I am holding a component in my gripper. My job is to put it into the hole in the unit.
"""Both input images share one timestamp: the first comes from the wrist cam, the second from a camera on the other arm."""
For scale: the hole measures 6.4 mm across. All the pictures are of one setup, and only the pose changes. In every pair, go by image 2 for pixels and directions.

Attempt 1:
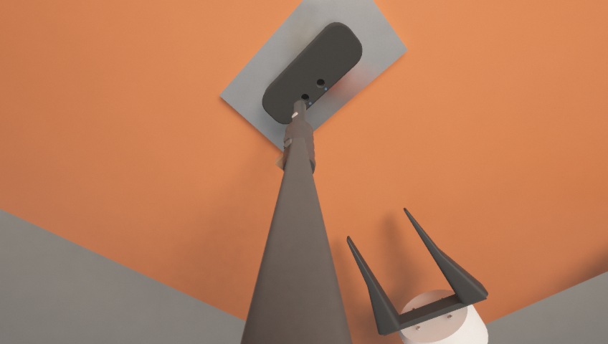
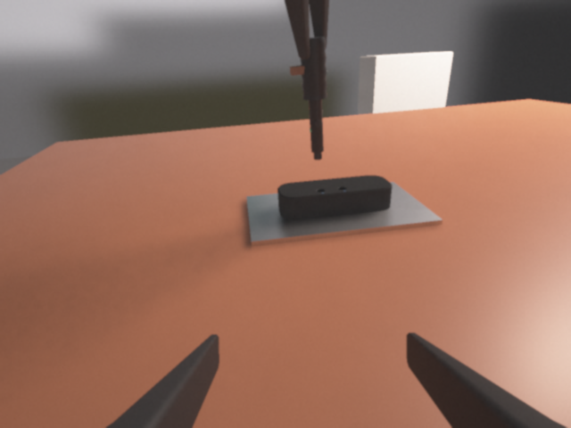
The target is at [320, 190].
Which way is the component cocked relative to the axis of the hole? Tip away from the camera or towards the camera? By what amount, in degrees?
4° away
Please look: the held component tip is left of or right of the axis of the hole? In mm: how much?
2.0 mm left
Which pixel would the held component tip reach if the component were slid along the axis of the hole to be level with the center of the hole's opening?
[318, 188]

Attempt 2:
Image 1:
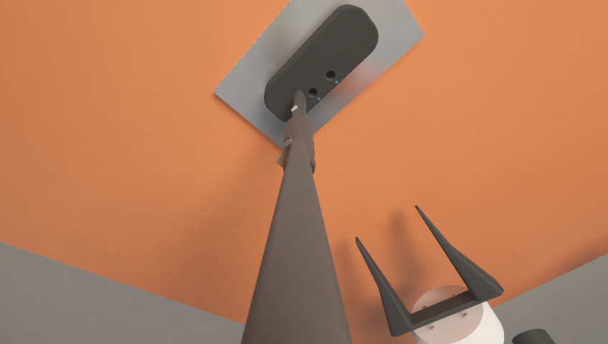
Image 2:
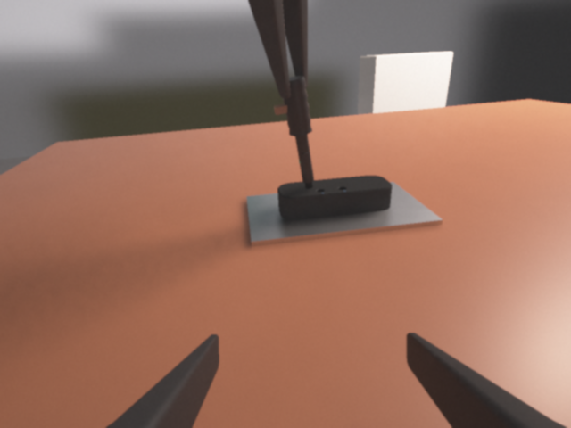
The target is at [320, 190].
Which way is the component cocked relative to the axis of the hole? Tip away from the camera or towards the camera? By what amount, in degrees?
5° away
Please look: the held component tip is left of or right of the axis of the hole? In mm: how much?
8.7 mm left
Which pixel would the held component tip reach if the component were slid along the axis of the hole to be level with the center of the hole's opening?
[309, 188]

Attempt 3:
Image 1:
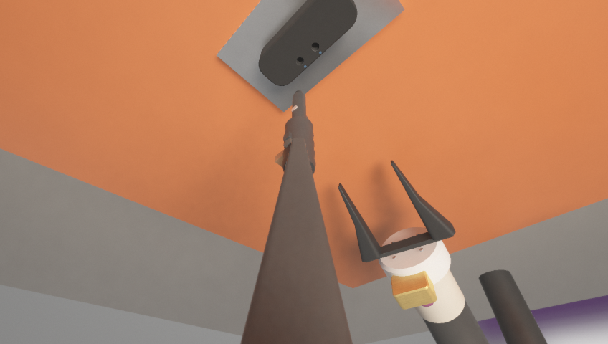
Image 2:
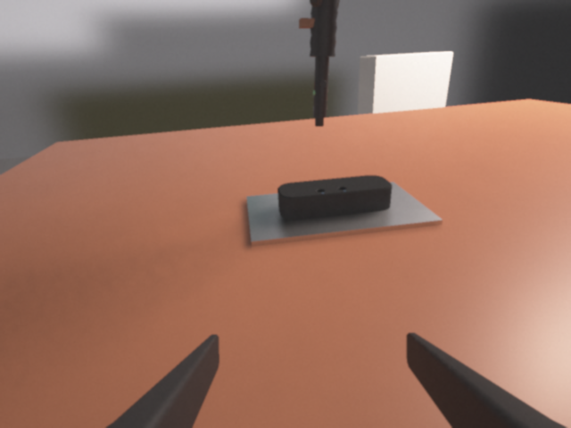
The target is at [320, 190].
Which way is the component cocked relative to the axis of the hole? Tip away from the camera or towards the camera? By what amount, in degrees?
3° towards
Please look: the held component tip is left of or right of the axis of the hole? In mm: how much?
0.9 mm left
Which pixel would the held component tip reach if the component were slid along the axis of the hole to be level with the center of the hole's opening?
[319, 191]

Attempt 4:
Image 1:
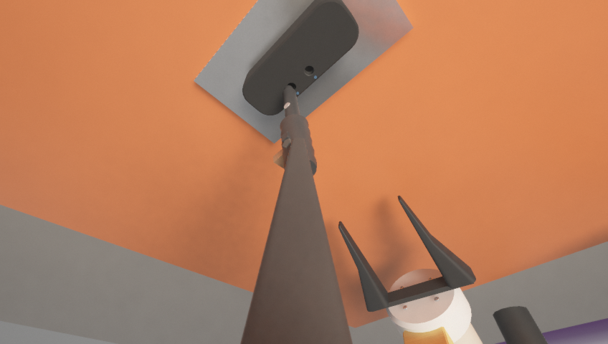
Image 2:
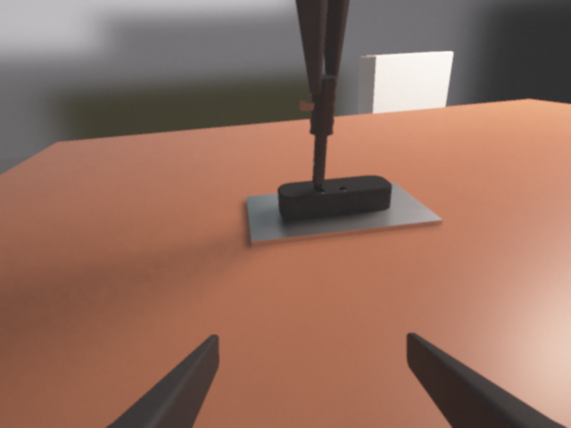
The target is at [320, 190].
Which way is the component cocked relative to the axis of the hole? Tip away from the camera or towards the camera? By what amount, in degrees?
6° away
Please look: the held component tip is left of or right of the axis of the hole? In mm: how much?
2.2 mm left
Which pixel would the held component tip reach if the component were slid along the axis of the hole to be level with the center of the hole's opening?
[317, 190]

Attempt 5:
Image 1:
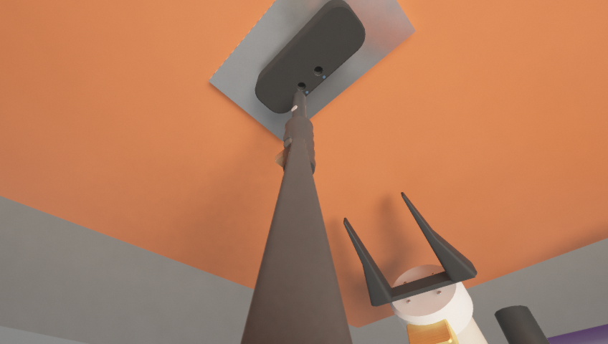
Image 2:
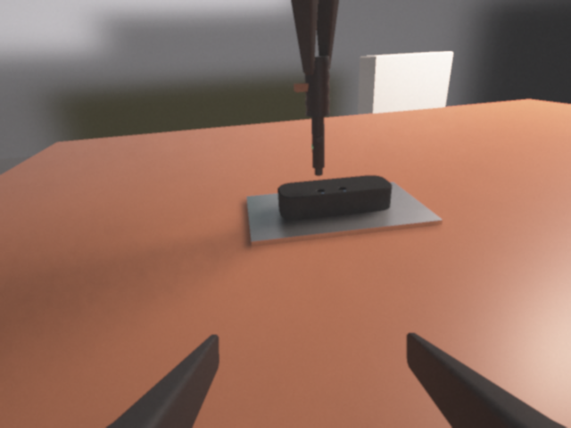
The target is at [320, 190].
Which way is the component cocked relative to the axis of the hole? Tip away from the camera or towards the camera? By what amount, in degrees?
1° away
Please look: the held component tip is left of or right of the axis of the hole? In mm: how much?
1.5 mm left
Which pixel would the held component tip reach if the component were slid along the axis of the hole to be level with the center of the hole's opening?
[318, 190]
